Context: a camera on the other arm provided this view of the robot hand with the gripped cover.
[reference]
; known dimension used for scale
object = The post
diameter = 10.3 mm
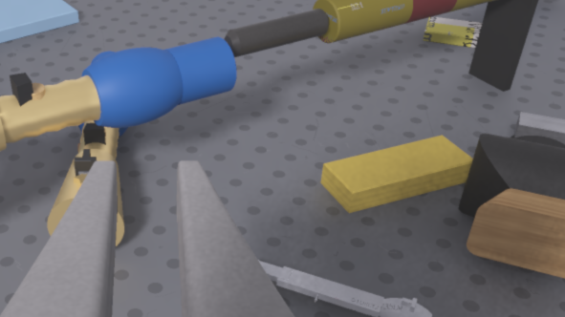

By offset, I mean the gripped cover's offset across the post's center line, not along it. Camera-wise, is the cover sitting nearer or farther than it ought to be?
nearer

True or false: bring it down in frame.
False

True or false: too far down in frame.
True
